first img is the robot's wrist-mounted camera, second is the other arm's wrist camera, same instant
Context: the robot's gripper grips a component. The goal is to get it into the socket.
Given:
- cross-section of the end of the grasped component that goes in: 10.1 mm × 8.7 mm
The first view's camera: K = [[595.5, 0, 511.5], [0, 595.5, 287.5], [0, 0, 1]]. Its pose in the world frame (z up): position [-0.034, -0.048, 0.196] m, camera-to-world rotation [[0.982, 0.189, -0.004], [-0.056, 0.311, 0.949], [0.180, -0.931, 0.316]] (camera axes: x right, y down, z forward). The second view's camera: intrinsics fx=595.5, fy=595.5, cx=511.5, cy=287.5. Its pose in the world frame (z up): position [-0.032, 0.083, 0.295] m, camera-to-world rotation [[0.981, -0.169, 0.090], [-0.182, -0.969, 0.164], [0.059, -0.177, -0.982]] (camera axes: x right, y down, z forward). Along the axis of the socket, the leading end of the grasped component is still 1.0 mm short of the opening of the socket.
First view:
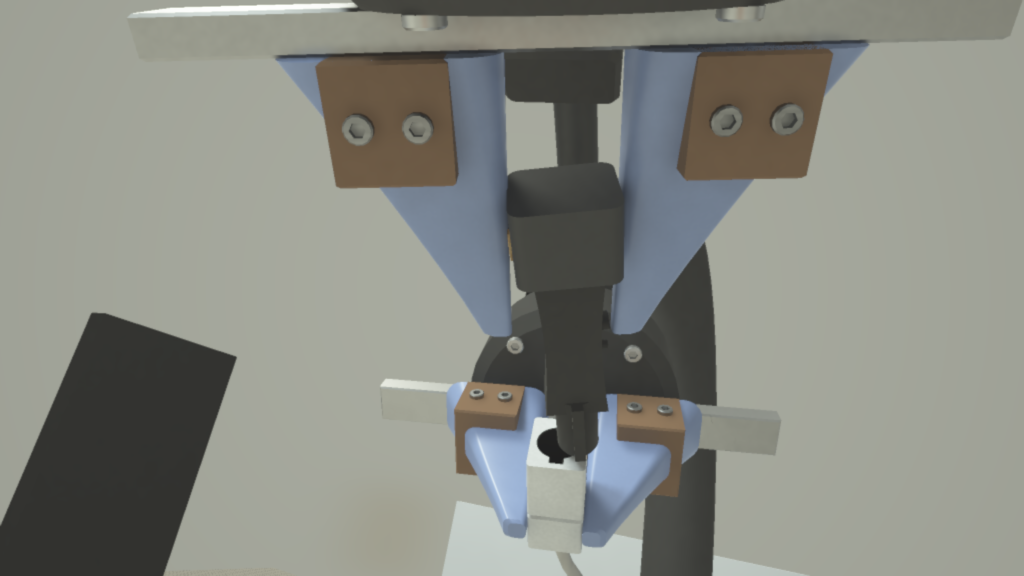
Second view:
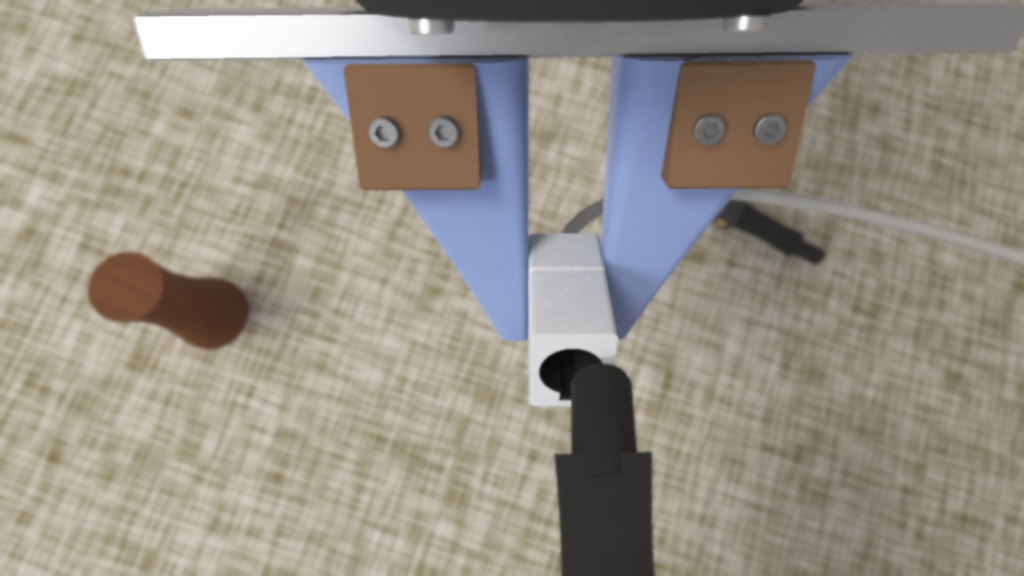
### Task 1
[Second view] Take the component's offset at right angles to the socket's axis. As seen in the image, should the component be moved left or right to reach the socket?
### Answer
Left
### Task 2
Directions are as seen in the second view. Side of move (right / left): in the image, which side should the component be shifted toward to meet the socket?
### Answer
Left
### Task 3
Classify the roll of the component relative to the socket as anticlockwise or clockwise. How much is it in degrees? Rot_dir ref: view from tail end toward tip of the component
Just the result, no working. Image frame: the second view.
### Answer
Anticlockwise, 9 deg
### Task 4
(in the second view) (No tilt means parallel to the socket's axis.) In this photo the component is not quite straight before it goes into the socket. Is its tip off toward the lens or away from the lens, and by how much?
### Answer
Toward the lens, 9°
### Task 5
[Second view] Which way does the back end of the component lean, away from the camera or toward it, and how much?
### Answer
Away from the camera, 9 degrees.
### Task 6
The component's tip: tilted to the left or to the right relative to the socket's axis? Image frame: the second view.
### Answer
Right
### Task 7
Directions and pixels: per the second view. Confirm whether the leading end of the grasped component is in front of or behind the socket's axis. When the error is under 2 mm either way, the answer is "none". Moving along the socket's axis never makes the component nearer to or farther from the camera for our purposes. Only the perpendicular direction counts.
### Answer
none
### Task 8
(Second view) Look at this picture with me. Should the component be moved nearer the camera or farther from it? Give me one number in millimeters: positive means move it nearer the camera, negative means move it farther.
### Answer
+0.9 mm
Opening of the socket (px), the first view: x=558, y=442
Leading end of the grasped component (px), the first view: x=578, y=442
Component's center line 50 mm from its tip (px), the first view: x=566, y=248
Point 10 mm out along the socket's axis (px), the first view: x=559, y=406
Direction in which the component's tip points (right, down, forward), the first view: [0.11, 0.79, 0.61]
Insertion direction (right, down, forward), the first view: [0.02, 0.88, 0.48]
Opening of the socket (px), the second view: x=571, y=372
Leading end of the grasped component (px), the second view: x=601, y=378
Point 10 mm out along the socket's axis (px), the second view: x=576, y=426
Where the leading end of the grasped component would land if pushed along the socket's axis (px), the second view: x=600, y=373
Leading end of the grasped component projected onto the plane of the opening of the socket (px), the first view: x=578, y=445
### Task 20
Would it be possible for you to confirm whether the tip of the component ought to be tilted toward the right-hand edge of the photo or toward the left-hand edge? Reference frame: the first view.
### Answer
It ought to be tilted toward the left-hand edge.
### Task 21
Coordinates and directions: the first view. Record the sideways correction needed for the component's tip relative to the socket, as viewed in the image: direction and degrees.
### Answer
Left, 4°
